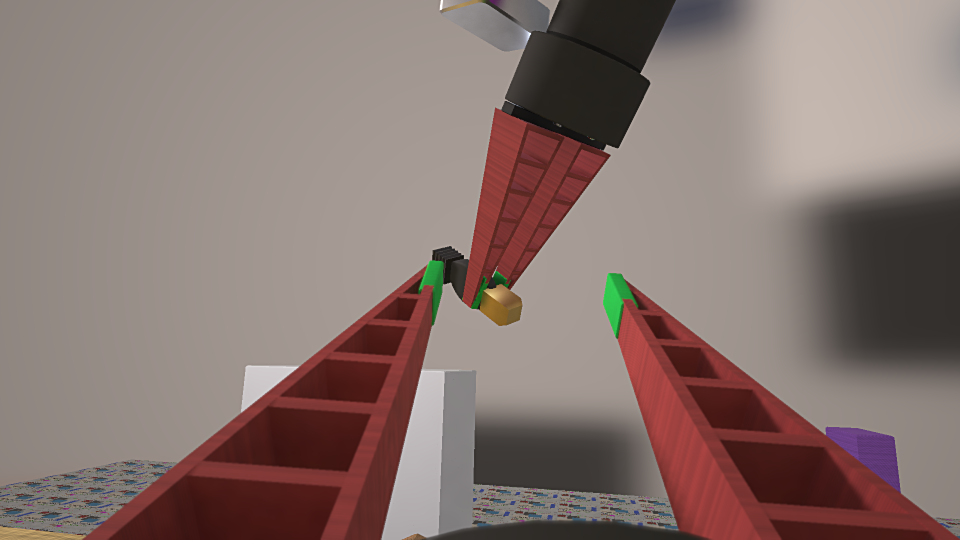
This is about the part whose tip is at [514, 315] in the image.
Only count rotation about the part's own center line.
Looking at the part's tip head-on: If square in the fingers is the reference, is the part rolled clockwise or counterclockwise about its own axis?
Counterclockwise
